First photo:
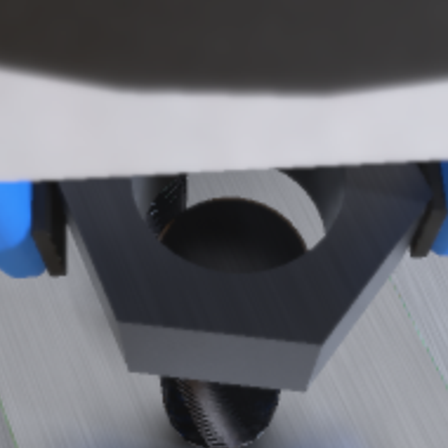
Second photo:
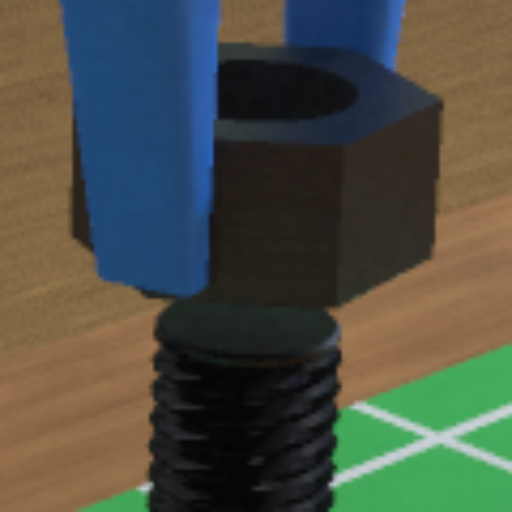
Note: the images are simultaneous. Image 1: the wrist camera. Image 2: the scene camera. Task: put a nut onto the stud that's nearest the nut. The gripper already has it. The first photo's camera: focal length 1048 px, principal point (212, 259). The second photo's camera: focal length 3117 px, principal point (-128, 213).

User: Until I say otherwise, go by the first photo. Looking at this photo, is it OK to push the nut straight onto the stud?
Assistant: Yes. It's lined up and straight, so guide it straight on.
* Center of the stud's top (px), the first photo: (231, 269)
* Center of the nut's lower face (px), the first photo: (233, 241)
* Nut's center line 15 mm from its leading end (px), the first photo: (237, 193)
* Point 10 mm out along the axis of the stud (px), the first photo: (233, 242)
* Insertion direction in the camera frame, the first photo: [-0.02, 0.36, 0.93]
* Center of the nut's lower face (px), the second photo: (250, 248)
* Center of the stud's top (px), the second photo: (248, 321)
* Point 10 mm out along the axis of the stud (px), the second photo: (251, 245)
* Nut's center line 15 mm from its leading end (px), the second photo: (254, 132)
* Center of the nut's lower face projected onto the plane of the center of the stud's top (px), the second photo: (246, 320)
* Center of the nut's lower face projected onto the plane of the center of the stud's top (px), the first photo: (231, 267)
